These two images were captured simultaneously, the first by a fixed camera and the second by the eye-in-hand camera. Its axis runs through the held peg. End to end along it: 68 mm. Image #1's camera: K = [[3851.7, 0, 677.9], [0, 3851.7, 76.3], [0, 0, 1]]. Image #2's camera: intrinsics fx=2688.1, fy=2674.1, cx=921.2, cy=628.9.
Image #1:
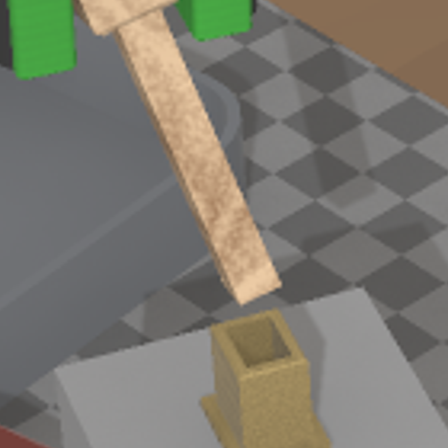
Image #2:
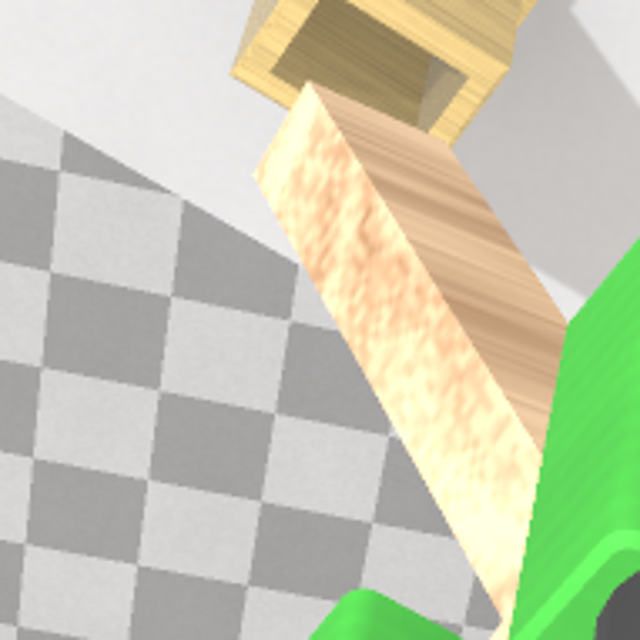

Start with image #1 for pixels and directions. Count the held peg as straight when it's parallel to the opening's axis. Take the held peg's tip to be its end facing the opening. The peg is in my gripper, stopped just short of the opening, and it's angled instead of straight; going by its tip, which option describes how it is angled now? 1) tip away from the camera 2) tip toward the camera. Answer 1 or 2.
2

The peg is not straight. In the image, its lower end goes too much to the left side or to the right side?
right
